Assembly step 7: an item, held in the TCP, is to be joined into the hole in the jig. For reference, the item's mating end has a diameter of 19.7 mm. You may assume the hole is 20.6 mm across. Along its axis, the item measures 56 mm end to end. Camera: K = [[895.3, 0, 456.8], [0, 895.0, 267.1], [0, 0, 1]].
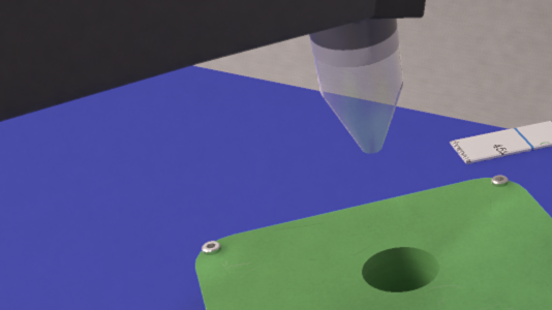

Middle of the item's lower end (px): [371, 147]
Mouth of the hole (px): [400, 268]
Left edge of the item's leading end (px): [362, 149]
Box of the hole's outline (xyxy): [362, 247, 439, 292]
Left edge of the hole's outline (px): [361, 272]
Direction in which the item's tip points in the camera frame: [0.07, 0.75, 0.66]
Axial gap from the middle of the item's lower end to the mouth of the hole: 34 mm
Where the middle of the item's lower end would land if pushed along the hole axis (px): [383, 261]
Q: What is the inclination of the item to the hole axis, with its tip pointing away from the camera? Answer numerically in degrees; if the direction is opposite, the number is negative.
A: 6
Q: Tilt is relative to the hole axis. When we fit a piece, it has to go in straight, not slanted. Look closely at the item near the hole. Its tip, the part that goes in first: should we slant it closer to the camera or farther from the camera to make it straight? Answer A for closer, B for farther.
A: A
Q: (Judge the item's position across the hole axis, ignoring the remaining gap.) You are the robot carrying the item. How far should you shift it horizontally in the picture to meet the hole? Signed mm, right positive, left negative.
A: +4 mm
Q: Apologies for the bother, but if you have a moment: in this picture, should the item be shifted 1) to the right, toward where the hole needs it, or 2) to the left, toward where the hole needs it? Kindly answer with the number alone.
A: 1
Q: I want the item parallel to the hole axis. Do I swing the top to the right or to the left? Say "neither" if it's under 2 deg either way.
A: Right
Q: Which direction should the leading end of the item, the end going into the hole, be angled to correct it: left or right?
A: left
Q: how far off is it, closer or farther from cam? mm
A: farther, 4 mm
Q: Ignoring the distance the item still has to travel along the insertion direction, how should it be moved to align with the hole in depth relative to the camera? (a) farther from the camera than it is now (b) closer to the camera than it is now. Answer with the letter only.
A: b
